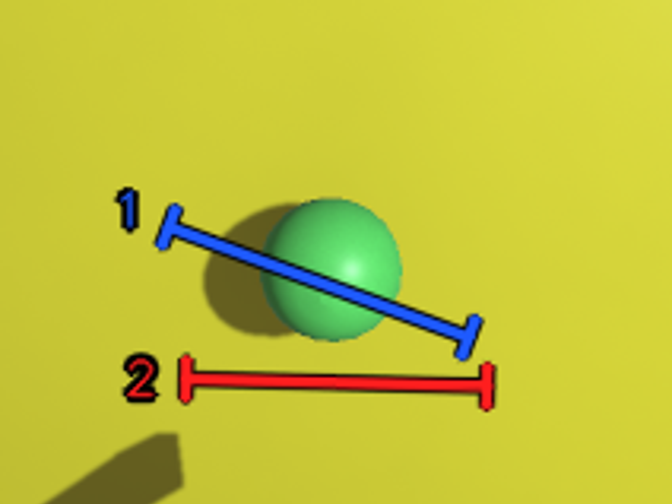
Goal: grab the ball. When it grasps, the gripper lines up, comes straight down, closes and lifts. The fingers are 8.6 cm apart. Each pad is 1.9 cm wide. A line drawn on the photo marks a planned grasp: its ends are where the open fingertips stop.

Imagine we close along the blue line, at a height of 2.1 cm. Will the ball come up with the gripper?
Yes
